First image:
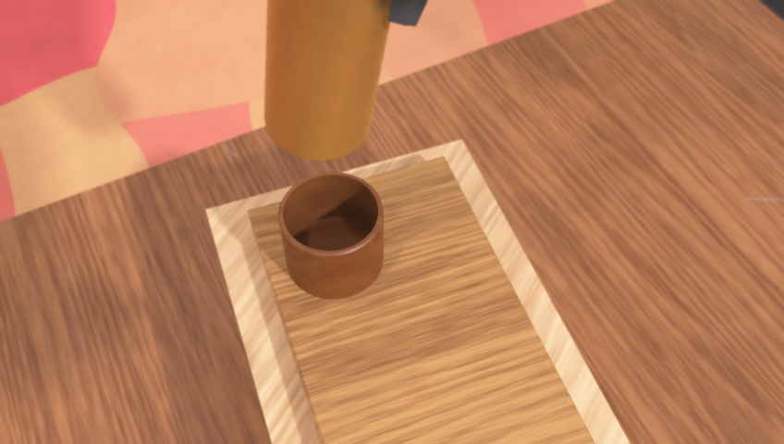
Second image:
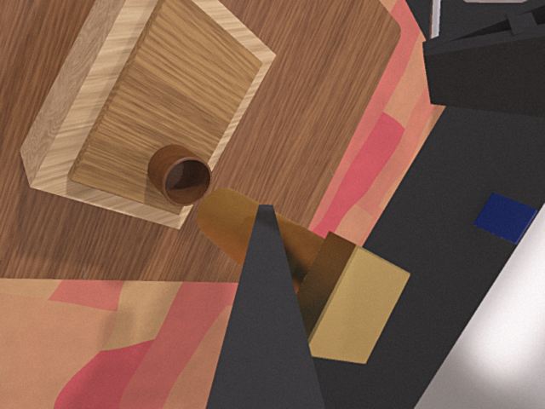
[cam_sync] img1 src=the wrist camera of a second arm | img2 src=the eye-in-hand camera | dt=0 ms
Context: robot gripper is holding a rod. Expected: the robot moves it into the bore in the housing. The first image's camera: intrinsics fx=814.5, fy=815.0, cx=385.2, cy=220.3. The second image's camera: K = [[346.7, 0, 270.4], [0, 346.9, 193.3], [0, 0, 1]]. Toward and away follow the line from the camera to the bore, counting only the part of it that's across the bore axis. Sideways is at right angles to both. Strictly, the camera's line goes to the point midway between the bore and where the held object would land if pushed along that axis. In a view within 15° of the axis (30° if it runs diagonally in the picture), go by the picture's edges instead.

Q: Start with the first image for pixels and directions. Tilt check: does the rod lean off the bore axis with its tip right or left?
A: Left
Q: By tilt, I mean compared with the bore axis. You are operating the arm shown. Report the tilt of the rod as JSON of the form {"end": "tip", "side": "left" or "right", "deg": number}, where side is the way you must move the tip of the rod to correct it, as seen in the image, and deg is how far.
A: {"end": "tip", "side": "right", "deg": 8}
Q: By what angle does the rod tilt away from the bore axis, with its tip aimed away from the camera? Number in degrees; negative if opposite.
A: 4
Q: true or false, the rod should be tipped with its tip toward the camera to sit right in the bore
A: true
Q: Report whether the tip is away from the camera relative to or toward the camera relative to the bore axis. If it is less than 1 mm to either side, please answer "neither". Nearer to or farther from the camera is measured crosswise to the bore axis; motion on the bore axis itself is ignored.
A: neither
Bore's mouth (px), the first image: [330, 211]
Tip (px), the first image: [317, 117]
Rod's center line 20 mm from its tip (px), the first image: [325, 49]
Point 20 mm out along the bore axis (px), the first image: [325, 156]
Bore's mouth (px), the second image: [188, 182]
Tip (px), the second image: [222, 213]
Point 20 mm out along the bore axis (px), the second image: [208, 199]
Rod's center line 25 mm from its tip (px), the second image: [254, 236]
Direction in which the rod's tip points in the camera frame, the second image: [-0.56, -0.27, 0.78]
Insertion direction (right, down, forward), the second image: [-0.59, -0.40, 0.70]
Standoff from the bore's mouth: 32 mm
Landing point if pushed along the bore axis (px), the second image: [189, 184]
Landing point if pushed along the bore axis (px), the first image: [326, 209]
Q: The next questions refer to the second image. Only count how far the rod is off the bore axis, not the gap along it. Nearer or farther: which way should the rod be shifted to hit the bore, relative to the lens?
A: Nearer
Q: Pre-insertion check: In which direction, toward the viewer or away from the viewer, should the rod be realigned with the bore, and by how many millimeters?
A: Toward the viewer, 1 mm
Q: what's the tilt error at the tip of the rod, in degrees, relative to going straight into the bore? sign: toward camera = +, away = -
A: -8°
